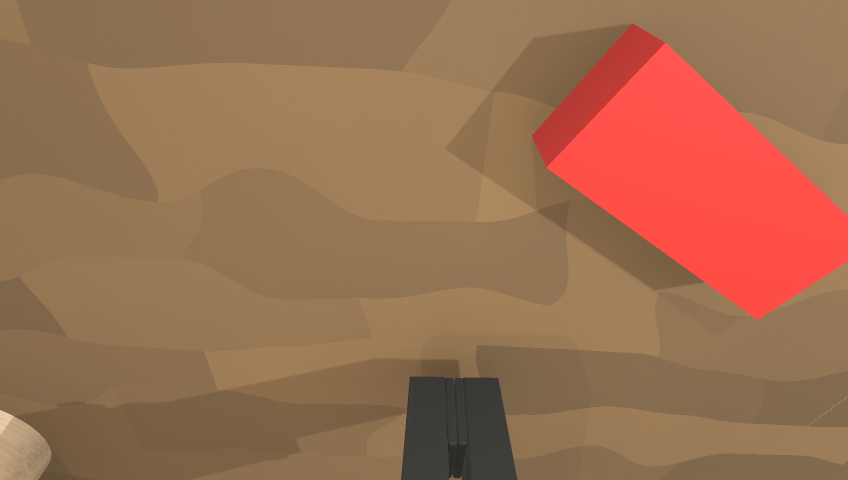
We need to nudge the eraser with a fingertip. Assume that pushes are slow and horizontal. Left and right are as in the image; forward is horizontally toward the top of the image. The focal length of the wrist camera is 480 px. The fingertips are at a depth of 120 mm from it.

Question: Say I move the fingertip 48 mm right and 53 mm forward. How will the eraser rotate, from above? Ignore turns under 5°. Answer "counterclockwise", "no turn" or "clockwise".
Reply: counterclockwise
